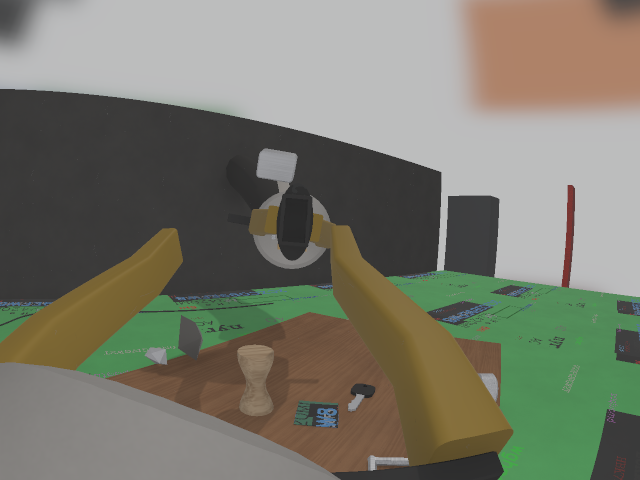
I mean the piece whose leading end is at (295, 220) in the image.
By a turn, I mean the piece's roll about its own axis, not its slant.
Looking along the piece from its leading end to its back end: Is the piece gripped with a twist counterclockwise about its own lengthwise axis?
Yes
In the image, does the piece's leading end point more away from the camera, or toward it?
Toward
